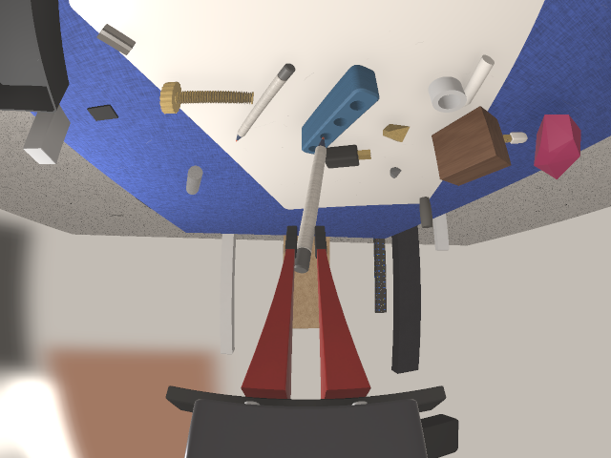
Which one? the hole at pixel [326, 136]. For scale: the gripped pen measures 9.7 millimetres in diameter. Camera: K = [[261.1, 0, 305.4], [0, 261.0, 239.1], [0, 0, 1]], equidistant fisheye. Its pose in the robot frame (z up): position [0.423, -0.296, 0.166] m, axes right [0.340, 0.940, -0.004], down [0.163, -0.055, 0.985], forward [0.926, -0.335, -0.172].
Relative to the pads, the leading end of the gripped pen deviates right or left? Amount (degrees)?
8° right
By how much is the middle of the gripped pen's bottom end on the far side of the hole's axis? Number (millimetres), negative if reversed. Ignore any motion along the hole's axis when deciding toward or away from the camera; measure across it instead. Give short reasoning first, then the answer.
Leading end at (323, 137), hole at (326, 136)
Gap along the axis ≈ 7.1 mm
Pushed straight in, it lands at (323, 130)
Its miss has a component of 5.8 px closer to the camera
Scale that way ≈ 0.57 px/mm
Offset = 5.8 / 0.57 = 10.2 mm
=> -10.2
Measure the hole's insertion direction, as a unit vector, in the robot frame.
[0.00, 0.00, -1.00]
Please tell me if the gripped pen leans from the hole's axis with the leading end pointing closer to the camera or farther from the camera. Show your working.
If it were straight, the gripped pen would be seen about 58° from end-on
It's seen about 35° from end-on
Its back end leans 58 - 35 = 23° closer to the camera, so its leading end points farther from the camera
=> farther
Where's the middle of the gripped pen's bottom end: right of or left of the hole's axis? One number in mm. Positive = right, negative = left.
-3.2
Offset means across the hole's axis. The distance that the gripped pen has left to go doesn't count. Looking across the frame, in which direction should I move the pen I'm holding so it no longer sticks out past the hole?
To the right.
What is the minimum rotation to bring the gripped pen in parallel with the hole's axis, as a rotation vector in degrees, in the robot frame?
[0, 24, 0]
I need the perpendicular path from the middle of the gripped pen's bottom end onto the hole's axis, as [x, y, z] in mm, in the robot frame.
[10.6, 0.4, 0.0]
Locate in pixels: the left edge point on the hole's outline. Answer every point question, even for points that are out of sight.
(320, 136)
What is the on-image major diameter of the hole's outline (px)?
13
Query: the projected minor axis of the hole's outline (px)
7
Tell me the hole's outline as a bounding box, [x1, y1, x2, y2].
[320, 132, 333, 139]
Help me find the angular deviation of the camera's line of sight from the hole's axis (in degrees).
58
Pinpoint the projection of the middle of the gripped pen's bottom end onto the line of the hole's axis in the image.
(326, 142)
